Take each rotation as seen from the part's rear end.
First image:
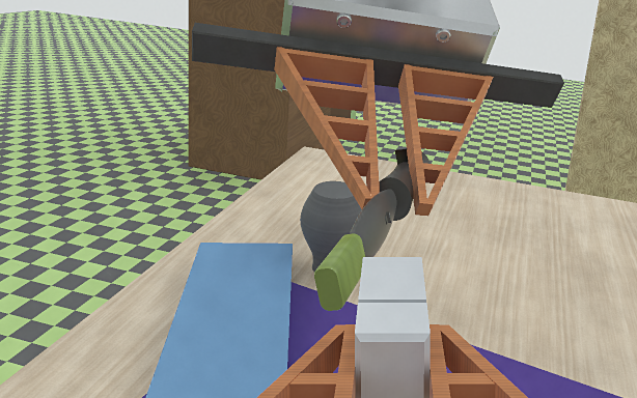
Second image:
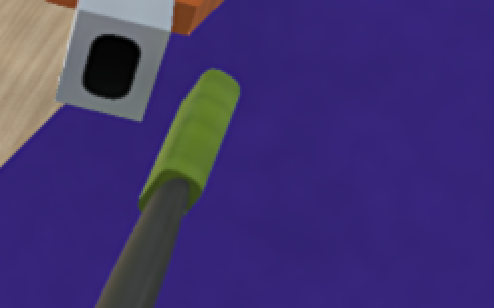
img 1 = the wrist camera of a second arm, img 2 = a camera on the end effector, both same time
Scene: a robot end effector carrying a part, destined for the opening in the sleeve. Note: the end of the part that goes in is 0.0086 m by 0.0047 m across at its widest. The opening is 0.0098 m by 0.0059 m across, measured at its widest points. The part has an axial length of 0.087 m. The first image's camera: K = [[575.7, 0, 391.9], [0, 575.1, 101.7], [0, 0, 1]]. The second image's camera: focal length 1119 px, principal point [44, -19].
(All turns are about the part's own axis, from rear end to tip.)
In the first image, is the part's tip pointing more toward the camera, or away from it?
toward
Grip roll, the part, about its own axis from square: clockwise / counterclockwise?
clockwise
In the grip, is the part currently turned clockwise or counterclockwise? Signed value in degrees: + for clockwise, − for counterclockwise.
21
